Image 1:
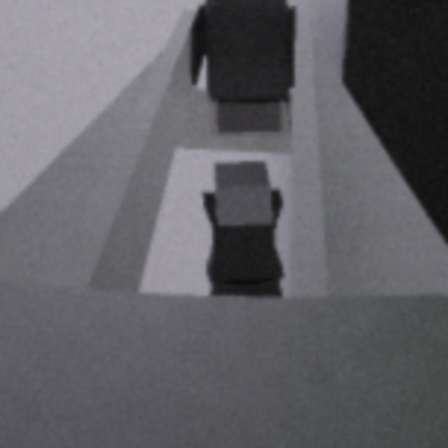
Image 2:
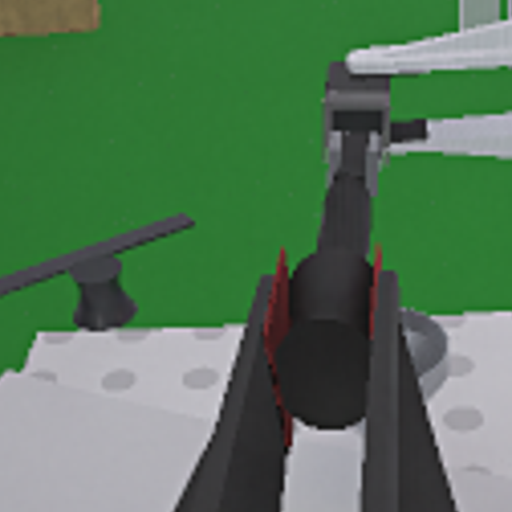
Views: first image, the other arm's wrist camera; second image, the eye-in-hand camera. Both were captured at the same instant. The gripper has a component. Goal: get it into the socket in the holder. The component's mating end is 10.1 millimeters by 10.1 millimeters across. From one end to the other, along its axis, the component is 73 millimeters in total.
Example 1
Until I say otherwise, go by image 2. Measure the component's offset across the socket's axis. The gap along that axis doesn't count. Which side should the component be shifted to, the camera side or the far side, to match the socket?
The far side, 1.4 mm.

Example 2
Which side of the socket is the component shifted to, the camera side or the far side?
The camera side, 1.4 mm.

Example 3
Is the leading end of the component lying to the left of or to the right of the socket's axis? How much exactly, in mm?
0.0 mm

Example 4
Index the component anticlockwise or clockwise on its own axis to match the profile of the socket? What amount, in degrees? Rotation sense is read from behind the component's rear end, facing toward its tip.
anticlockwise, 2 deg

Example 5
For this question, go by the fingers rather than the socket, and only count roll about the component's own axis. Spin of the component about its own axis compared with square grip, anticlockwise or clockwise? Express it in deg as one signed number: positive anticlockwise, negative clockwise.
-7
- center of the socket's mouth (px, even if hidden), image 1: [248, 119]
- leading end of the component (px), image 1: [241, 173]
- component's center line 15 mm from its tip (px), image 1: [243, 237]
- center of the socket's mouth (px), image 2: [356, 135]
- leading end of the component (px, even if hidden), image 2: [355, 153]
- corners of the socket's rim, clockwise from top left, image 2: [330, 110], [383, 111], [382, 159], [330, 158]
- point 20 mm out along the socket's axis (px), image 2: [354, 179]
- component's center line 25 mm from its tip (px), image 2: [347, 214]
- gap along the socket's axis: 11.6 mm
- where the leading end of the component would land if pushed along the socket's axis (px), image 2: [357, 129]
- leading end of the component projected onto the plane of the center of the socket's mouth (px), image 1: [240, 119]
